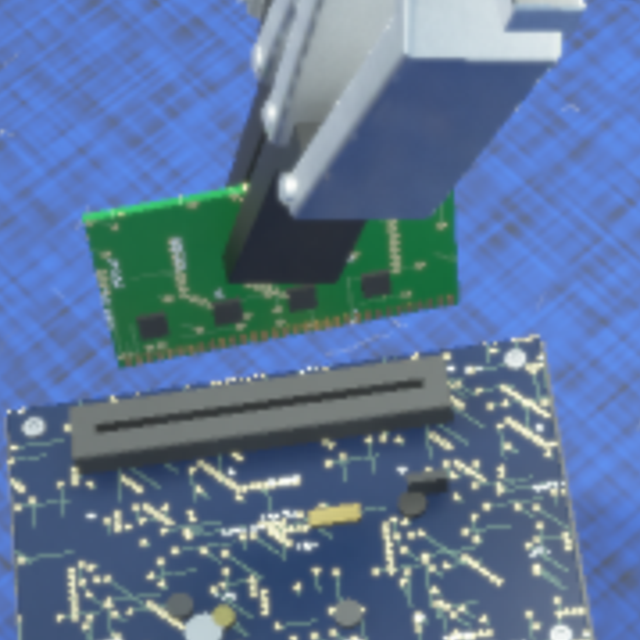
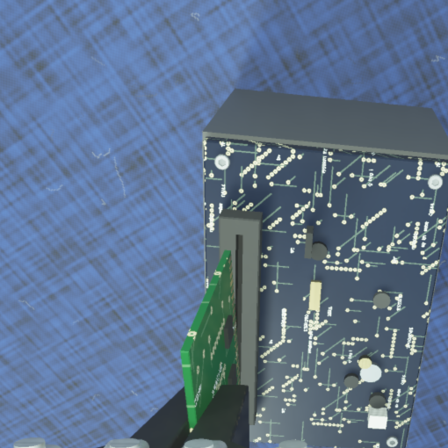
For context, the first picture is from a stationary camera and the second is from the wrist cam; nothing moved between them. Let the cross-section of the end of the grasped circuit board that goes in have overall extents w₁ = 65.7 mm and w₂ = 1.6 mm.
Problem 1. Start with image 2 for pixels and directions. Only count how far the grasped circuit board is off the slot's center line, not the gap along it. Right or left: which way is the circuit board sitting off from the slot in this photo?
right
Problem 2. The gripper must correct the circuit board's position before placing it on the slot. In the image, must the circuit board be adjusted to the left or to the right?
To the left
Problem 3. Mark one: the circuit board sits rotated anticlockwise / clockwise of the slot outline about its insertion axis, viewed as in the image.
anticlockwise
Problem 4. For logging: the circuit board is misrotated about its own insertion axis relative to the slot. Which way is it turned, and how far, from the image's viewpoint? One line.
counterclockwise 4 degrees
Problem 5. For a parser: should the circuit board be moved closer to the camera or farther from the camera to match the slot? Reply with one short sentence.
It should be moved farther from the camera.
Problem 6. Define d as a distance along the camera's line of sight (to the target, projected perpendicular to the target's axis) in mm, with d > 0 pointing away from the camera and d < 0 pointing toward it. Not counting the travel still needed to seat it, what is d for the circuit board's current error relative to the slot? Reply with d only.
-9.5
